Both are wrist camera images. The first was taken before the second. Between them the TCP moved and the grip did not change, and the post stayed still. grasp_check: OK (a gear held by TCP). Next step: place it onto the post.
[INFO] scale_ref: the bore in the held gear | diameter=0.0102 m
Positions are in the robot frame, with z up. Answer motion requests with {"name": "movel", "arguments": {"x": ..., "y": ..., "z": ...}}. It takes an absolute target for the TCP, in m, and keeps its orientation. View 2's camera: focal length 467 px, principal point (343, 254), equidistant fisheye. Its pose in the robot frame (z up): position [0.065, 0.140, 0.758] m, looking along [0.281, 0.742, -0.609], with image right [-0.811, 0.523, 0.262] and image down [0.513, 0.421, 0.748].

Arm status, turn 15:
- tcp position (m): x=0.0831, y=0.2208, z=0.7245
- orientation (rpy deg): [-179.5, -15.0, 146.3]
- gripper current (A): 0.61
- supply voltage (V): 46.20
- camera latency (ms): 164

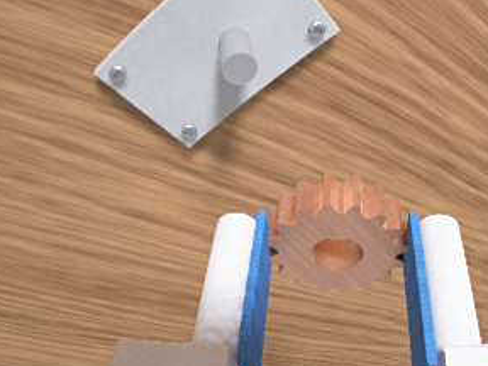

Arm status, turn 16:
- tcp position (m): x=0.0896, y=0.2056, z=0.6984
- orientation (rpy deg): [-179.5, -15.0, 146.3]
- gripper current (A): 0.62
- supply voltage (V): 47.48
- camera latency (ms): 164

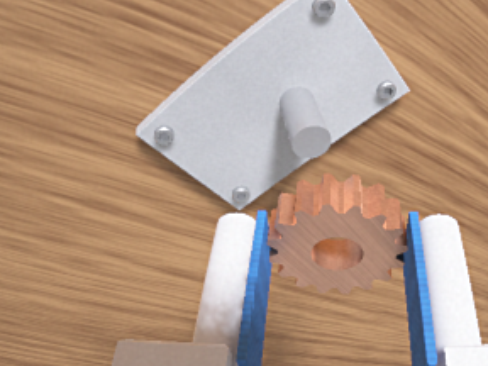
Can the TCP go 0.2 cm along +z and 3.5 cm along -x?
{"name": "movel", "arguments": {"x": 0.0546, "y": 0.2056, "z": 0.7004}}
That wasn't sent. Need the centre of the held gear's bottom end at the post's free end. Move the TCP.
{"name": "movel", "arguments": {"x": 0.0882, "y": 0.2039, "z": 0.6731}}
